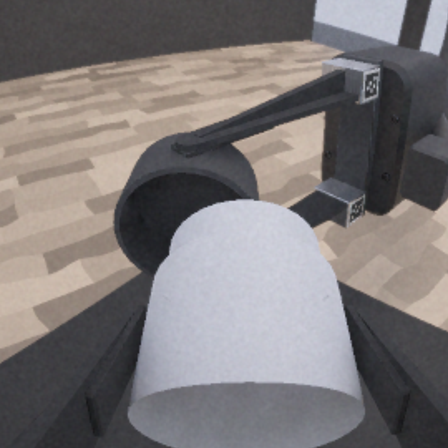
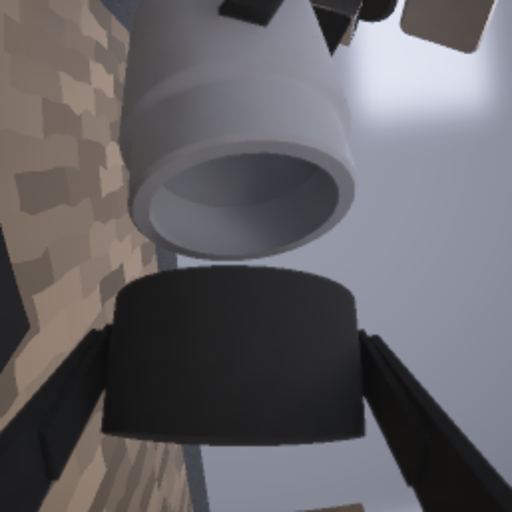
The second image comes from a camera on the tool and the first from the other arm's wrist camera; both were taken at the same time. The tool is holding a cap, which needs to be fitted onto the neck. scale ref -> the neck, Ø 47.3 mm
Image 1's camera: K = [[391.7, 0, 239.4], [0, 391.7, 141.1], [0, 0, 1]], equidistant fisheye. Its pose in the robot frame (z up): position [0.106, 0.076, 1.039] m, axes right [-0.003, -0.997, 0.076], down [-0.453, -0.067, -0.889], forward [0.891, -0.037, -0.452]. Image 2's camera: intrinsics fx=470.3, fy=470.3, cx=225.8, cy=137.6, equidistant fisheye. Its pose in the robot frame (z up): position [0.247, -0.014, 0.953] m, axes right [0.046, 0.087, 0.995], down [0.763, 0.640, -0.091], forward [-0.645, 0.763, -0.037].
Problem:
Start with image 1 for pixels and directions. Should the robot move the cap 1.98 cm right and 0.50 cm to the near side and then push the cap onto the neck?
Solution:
No. Tilt the cap's tail end 6 degrees to the near side, pivoting on its leading end. Then make that move, and push it straight on.
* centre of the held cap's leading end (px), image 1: [186, 234]
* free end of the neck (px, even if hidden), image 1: [244, 256]
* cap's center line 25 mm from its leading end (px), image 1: [192, 197]
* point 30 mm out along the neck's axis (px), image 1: [243, 199]
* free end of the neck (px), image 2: [245, 212]
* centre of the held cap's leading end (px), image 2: [235, 311]
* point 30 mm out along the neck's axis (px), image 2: [262, 357]
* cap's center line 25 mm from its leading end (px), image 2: [233, 421]
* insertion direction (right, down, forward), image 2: [-0.08, -0.76, 0.65]
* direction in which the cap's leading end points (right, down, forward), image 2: [0.02, -0.78, 0.63]
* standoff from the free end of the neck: 1.39 cm
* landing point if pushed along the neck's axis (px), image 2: [230, 257]
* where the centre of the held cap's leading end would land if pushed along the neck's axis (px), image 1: [182, 262]

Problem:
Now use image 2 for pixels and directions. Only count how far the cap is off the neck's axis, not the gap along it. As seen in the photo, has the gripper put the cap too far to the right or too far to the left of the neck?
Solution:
It has put it too far to the left.

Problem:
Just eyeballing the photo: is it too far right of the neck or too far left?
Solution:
It's too far left.

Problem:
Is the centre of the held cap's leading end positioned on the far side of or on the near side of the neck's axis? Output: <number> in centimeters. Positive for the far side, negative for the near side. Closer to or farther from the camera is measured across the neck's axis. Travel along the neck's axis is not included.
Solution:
2.00

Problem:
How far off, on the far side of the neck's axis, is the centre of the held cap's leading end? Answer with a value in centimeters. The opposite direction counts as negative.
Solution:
2.00
